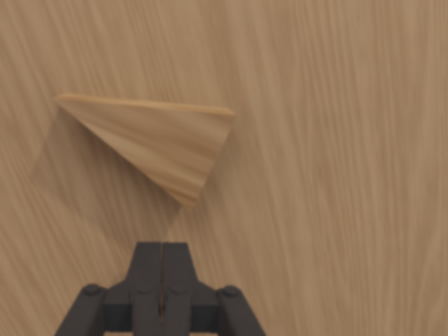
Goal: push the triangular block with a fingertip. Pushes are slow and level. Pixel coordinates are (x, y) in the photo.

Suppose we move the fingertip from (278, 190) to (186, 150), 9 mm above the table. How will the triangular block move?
It slides along with almost no turn.
